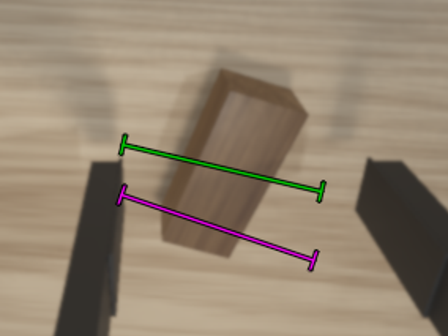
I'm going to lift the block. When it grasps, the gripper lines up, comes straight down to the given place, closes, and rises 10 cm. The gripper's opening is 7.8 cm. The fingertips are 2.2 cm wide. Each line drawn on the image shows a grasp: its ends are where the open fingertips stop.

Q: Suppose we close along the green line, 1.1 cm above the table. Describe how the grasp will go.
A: It's held firmly, and lifts cleanly.
